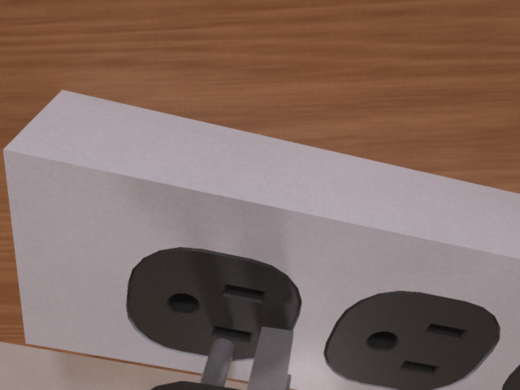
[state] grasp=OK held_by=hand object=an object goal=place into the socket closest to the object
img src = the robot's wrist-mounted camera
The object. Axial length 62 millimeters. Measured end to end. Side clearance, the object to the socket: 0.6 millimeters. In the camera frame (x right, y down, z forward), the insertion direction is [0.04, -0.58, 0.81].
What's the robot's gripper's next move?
Tilt the object's tail end 8° right and 5° away from the camera, pivoting on its tip. Turn it 13° clockwise, as seen from its tail end. Shift the object 0.0089 m left and 0.0076 m toward the camera. Then push it straight in.
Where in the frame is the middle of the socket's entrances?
[212, 310]
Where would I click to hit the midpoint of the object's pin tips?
[252, 348]
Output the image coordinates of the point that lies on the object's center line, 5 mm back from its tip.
[247, 368]
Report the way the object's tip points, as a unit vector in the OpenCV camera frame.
[0.17, -0.49, 0.85]
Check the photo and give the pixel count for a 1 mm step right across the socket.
5.1
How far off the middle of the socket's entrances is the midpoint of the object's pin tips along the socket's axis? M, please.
0.0024 m
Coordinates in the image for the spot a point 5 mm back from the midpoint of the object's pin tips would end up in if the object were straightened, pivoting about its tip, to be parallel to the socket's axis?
[250, 370]
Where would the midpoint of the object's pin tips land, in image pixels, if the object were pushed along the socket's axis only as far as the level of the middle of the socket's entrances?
[253, 339]
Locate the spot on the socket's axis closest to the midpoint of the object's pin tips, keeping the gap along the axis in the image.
[211, 320]
